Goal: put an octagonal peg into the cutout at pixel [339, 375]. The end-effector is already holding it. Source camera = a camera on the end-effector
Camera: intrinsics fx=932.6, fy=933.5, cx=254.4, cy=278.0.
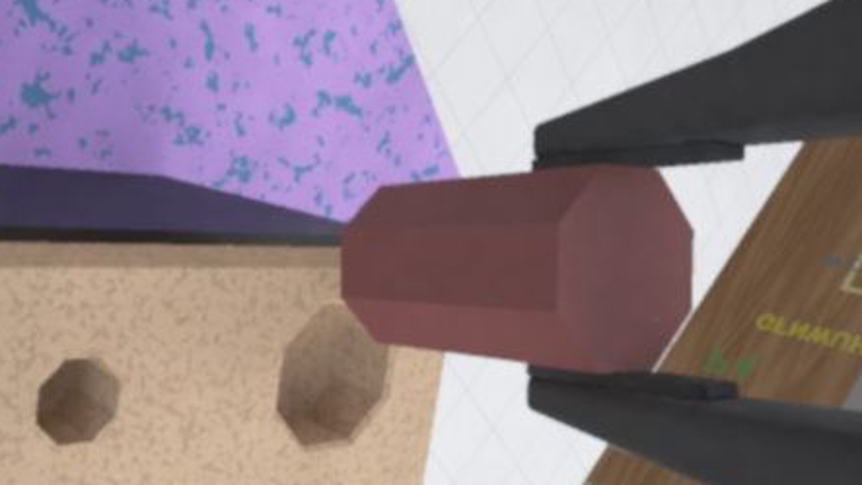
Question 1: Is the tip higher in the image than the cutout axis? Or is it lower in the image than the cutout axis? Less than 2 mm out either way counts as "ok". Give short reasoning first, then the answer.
Tip at (403, 264), cutout at (339, 375)
Gap along the axis ≈ 10.9 mm
Pushed straight in, it lands at (360, 252)
Its miss has a component of 122.9 px up in the image
Scale that way ≈ 5.44 px/mm
Offset = 122.9 / 5.44 = 22.6 mm
Answer: Higher
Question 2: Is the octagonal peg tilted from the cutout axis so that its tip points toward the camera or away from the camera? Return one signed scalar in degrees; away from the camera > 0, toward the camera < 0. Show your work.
Tip at (403, 264)
30 mm back along its center line: (536, 267)
If it were straight, that would be at (550, 307)
The difference has a component of 21.5 px toward the camera
At about 3.97 px/mm, that's 21.5 / 3.97 = 5.4 mm
Its rear end leans asin(5.4 / 30) = 10° that way, so its tip points away from the camera
Answer: 10
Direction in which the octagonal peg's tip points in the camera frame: [-0.51, -0.03, 0.86]
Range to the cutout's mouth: 17.5 cm
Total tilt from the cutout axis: 14°
